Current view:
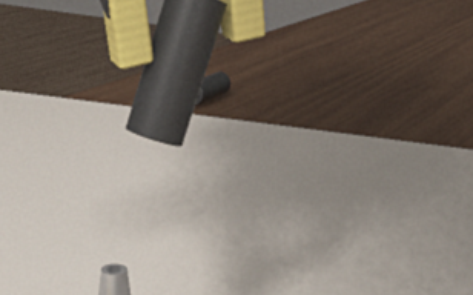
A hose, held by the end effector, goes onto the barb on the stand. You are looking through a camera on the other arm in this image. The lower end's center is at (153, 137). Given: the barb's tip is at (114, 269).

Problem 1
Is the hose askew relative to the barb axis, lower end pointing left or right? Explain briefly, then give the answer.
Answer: Lower end at (153, 137)
20 mm back along its center line: (183, 40)
If it were straight, that would be at (154, 37)
The difference has a component of 30.3 px right
At about 5.15 px/mm, that's 30.3 / 5.15 = 5.9 mm
Its tail end leans asin(5.9 / 20) = 17° that way, so its lower end points left
So: left
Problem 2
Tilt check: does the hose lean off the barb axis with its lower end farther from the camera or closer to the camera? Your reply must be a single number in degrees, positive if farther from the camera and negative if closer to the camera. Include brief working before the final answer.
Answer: If it were straight, the hose would be seen about 73° from end-on
It's seen about 85° from end-on
Its tail end leans 85 - 73 = 12° farther from the camera, so its lower end points closer to the camera
So: -12
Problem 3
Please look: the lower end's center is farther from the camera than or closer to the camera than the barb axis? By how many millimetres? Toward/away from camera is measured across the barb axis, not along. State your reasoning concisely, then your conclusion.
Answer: Lower end at (153, 137), barb at (114, 269)
Gap along the axis ≈ 29.3 mm
Pushed straight on, it lands at (152, 269)
Its miss has a component of 0.1 px farther from the camera
Scale that way ≈ 2.01 px/mm
Offset = 0.1 / 2.01 = 0.0 mm
So: 0.0 mm
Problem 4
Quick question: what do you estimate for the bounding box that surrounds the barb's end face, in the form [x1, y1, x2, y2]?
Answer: [100, 263, 127, 275]
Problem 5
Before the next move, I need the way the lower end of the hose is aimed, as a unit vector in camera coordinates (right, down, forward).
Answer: [-0.30, 0.93, 0.21]
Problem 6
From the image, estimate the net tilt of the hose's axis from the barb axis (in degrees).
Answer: 21
